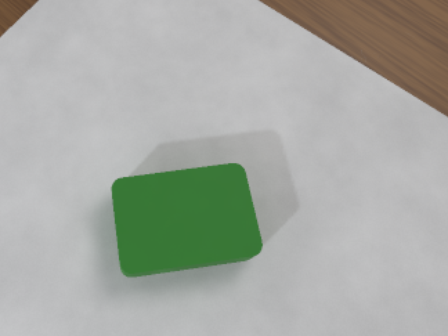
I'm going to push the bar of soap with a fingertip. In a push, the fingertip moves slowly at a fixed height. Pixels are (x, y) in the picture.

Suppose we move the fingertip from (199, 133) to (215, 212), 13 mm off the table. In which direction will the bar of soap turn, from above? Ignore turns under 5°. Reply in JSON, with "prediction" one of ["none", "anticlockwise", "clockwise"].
{"prediction": "clockwise"}
